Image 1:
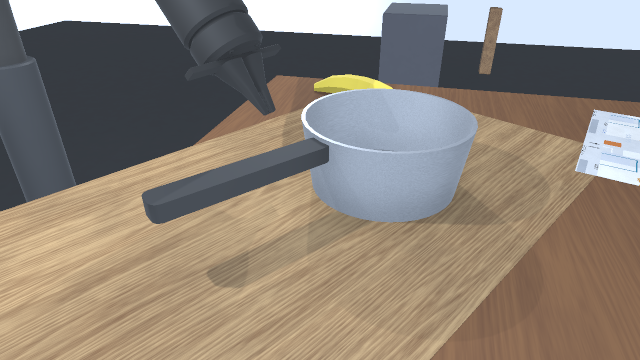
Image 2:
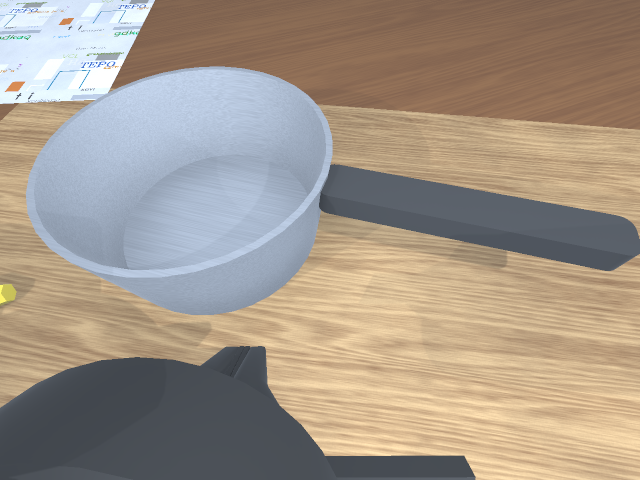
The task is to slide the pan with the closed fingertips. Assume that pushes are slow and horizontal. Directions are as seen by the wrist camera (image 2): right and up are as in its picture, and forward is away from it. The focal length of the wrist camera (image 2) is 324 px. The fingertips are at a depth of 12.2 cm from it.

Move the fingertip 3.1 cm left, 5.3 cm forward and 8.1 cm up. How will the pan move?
It slides along with almost no turn.

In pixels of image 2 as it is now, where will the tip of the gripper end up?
(211, 166)
